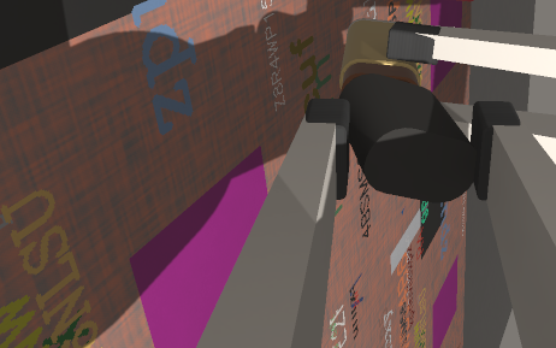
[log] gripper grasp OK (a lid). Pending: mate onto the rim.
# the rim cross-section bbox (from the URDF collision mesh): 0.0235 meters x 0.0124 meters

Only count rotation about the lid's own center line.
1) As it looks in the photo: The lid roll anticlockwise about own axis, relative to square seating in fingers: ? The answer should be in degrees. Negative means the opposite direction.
-22
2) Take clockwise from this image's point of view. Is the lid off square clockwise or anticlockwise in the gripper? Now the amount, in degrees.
Clockwise, 22°
